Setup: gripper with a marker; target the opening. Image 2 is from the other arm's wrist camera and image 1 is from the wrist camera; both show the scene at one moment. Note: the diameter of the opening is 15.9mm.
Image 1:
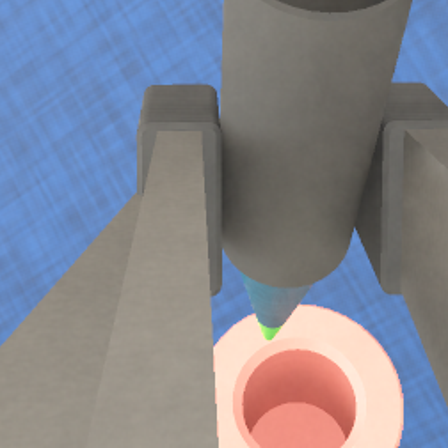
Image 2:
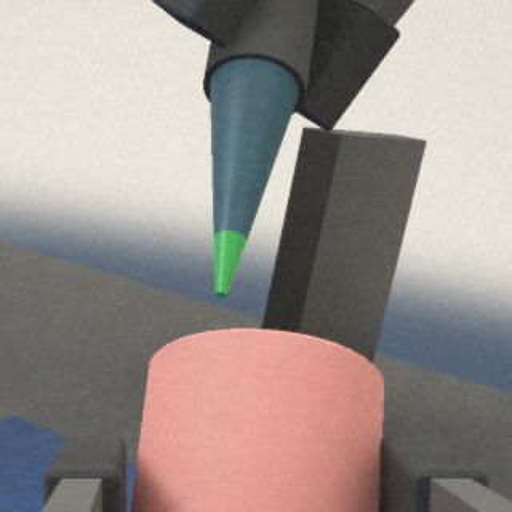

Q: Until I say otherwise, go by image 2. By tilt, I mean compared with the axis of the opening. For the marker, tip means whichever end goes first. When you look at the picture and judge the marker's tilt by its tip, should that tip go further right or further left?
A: The tip should go further right.
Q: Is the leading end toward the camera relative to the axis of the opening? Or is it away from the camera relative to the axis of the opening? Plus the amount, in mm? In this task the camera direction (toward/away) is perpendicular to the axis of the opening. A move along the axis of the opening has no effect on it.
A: away, 1 mm
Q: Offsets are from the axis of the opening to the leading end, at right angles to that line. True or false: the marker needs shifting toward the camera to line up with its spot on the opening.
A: True
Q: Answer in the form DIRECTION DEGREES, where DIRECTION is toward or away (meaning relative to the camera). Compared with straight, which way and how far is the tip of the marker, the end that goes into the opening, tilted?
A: toward 3
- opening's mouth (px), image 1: (299,401)
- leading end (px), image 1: (268,335)
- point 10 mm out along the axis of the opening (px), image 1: (299,378)
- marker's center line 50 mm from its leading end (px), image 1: (295,149)
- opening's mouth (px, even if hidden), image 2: (265,377)
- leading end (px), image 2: (221,294)
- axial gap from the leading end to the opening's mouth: 11 mm
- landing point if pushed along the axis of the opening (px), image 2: (212,376)
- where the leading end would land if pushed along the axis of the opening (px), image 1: (269,364)
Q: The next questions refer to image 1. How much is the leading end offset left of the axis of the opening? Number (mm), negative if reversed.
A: +4
